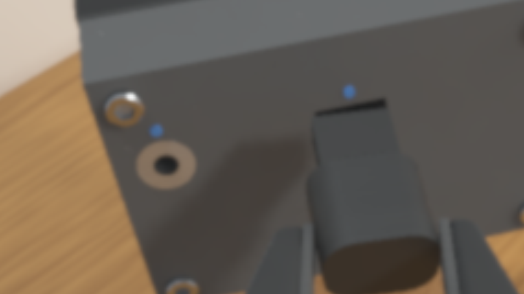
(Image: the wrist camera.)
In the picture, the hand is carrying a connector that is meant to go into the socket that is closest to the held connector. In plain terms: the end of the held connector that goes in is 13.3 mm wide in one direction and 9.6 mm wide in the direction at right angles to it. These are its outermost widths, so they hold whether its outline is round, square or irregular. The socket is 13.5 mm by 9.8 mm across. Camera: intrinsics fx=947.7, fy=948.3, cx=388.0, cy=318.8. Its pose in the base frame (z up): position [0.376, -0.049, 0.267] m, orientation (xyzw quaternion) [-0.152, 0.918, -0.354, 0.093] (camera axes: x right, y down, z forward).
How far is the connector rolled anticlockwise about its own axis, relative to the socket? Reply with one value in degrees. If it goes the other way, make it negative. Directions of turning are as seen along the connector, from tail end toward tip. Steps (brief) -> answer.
Across its tip, its midline runs from (311, 136) to (387, 127)
Matched to the socket, that would run from (312, 138) to (387, 126)
So it's rolled about 3° clockwise
Answer: -3
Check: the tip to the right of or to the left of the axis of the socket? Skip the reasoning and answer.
Left
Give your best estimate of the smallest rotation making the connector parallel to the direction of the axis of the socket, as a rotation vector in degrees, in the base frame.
[7, 5, 4]
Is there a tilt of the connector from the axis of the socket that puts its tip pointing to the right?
Yes
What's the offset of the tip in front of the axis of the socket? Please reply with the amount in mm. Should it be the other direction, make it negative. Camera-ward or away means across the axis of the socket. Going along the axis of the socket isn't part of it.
7.7
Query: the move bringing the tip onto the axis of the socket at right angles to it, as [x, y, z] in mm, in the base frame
[-2.1, -1.4, -7.4]
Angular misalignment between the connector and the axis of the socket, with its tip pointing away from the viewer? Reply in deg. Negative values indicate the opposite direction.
-8
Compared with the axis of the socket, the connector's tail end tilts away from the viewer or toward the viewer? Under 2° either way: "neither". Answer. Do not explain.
Away
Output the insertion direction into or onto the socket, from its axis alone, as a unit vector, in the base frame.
[0.57, -0.82, 0.00]
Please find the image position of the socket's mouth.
(352, 126)
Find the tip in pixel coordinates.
(349, 132)
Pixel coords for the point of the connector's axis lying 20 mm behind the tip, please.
(370, 218)
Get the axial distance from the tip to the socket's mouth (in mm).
11.5 mm
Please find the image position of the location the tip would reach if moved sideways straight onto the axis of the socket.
(367, 163)
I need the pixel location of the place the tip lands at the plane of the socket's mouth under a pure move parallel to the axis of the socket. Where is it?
(335, 96)
